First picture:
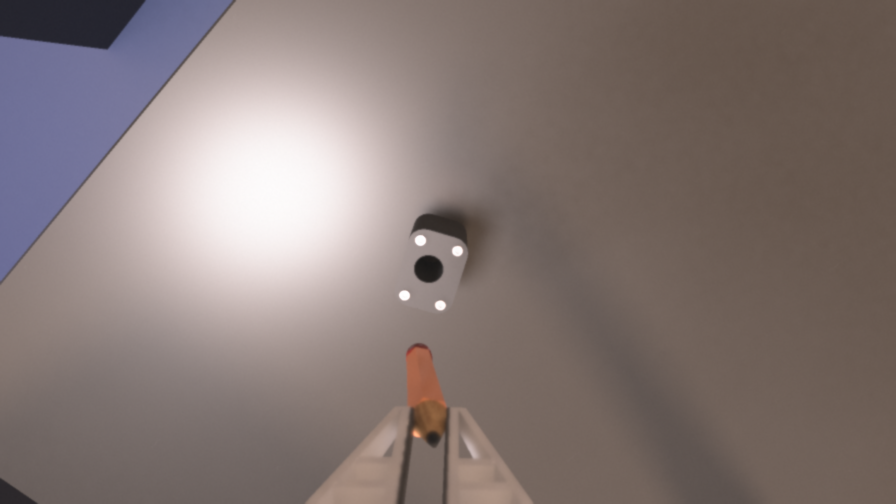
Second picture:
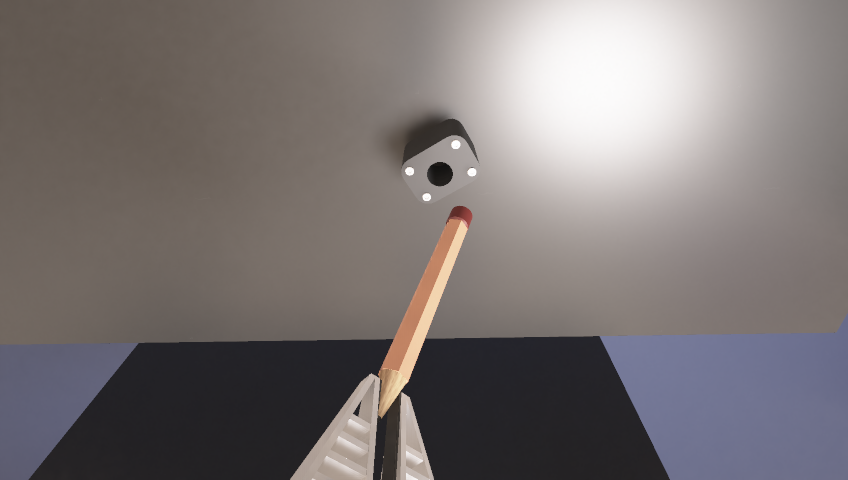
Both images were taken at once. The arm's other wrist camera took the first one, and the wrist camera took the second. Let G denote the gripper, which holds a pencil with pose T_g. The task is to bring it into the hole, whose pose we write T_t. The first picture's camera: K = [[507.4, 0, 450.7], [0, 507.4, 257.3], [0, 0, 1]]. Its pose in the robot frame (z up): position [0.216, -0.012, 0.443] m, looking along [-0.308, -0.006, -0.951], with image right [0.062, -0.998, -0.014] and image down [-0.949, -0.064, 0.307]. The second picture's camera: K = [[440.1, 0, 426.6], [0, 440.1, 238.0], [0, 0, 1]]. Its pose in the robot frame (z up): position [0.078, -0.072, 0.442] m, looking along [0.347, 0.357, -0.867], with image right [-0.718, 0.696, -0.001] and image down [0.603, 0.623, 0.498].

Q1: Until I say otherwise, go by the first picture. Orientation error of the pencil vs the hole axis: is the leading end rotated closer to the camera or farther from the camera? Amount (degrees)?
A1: farther, 20.2°
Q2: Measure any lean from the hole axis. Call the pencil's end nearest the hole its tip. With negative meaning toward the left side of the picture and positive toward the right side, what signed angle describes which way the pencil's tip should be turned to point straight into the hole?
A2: +2.9°
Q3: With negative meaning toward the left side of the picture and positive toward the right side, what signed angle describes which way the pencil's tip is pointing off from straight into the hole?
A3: -2.9°
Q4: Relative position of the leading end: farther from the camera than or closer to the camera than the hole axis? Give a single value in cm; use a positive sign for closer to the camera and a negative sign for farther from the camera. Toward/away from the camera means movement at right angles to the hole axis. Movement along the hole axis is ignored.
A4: -1.08
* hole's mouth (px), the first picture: (428, 269)
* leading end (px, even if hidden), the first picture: (418, 355)
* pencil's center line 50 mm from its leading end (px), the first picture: (424, 386)
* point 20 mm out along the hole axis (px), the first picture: (426, 284)
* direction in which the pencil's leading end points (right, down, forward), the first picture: [-0.09, 0.03, 1.00]
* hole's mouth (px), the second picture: (439, 174)
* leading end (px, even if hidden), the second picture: (462, 213)
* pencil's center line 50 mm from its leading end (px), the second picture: (425, 300)
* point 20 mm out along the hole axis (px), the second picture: (440, 188)
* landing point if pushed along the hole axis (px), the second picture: (454, 160)
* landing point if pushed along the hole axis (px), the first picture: (428, 290)
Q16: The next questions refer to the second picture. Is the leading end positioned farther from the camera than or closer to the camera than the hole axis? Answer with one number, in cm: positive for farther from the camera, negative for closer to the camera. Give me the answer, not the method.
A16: -0.70
